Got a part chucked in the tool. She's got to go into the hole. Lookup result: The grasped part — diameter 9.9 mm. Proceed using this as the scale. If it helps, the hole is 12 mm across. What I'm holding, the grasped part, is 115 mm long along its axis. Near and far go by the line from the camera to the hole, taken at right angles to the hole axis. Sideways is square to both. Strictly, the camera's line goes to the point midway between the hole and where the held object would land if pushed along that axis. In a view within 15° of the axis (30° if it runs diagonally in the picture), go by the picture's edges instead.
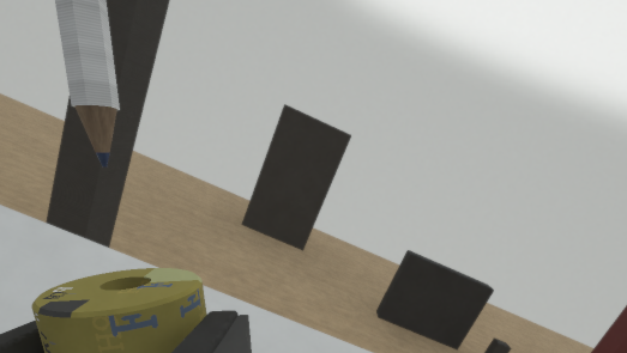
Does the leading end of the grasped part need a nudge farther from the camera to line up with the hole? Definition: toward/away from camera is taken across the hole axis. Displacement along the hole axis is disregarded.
no
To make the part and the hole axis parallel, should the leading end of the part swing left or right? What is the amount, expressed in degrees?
right, 3°
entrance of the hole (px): [126, 283]
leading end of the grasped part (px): [104, 166]
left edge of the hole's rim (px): [99, 287]
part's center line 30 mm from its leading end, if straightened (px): [74, 19]
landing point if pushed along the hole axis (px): [127, 280]
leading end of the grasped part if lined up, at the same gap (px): [102, 167]
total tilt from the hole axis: 3°
